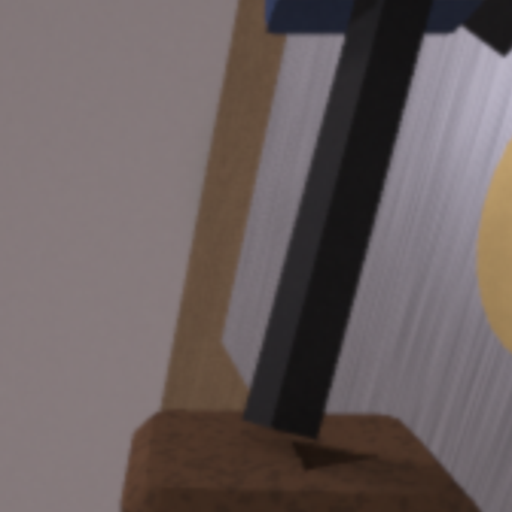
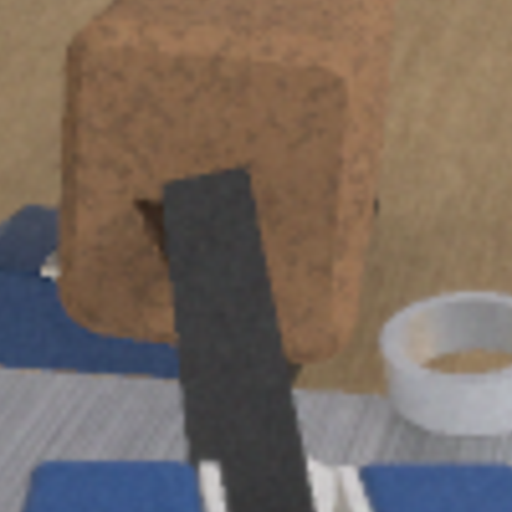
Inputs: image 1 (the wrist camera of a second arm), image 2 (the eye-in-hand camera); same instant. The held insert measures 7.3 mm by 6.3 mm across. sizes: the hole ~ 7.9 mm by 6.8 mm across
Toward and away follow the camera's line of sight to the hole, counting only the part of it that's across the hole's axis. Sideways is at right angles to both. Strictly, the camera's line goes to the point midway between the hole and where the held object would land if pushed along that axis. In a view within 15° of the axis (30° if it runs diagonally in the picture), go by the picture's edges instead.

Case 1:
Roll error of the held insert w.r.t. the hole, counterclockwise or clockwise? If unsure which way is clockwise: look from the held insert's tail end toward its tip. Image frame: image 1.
counterclockwise
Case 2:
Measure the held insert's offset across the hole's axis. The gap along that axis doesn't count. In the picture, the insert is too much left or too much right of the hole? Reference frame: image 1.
Too much left
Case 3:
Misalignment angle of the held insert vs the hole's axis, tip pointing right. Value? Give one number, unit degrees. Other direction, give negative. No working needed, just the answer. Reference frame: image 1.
-12
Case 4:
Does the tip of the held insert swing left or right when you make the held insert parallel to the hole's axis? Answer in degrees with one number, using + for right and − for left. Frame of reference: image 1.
12
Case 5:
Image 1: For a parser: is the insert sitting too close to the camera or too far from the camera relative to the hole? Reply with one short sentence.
It is too far from the camera.
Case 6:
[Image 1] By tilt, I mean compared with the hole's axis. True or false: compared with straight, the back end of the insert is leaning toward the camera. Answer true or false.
false
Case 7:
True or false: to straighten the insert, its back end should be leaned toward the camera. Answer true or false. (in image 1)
true
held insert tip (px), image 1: (276, 429)
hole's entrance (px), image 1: (325, 454)
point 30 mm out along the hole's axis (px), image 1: (345, 102)
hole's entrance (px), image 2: (176, 230)
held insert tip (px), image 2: (208, 194)
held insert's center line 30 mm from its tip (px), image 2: (248, 456)
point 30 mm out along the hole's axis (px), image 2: (92, 390)
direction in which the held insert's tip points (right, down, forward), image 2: [0.01, -0.47, 0.88]
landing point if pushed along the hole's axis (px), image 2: (211, 189)
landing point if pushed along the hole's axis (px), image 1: (275, 443)
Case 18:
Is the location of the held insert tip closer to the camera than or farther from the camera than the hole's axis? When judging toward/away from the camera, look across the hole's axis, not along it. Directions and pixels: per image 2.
closer
